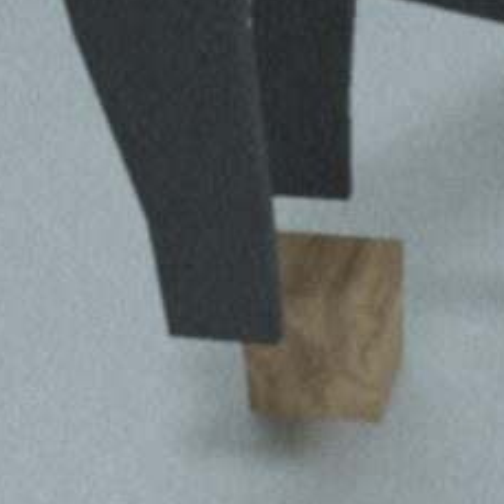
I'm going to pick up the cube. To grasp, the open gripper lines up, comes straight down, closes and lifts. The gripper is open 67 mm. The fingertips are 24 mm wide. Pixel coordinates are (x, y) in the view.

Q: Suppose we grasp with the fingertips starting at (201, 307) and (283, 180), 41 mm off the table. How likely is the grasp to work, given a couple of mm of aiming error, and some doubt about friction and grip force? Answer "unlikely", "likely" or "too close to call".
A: unlikely
